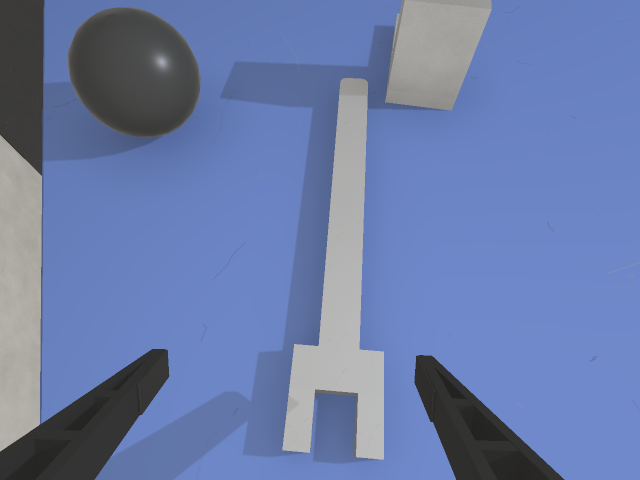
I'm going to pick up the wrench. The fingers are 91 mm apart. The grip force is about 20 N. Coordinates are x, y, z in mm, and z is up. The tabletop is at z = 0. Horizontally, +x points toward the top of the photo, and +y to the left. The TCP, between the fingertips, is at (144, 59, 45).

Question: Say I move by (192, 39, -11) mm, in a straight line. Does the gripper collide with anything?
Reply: Yes

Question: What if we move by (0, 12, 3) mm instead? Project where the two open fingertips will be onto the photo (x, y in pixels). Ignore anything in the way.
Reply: (133, 361) and (384, 367)

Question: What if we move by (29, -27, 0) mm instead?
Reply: (249, 289) and (474, 294)

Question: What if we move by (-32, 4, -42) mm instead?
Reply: (179, 460) and (393, 465)

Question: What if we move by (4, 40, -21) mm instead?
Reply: (90, 362) and (306, 367)

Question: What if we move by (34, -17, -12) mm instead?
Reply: (231, 287) and (439, 292)

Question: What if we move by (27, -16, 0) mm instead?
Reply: (220, 293) and (446, 298)

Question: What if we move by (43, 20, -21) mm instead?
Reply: (158, 277) and (352, 281)

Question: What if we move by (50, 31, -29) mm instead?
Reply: (143, 271) and (326, 275)
